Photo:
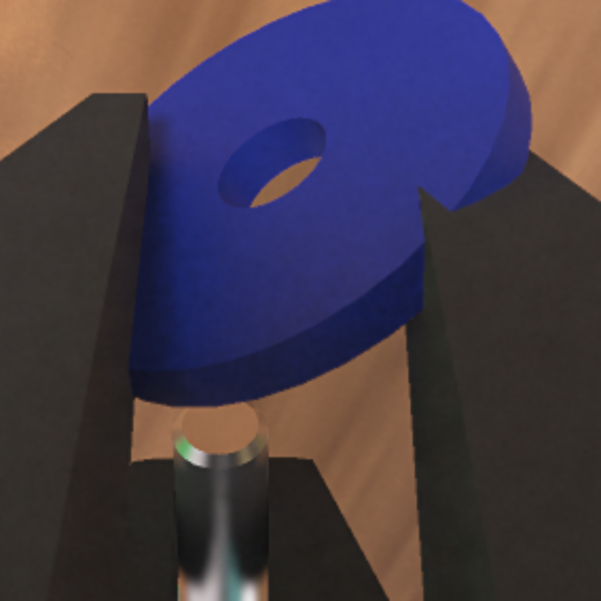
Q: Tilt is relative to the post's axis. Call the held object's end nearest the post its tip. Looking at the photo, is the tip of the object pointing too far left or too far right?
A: It's pointing too far right.
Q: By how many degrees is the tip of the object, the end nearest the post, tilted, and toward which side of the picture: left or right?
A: 29° to the right
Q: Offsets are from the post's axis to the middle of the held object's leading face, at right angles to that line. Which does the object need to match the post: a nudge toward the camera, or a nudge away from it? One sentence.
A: It needs a nudge away from the camera.
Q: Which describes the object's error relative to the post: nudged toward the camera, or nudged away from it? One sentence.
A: It's nudged toward the camera.
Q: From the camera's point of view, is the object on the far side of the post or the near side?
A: The near side
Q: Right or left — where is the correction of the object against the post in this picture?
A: Left
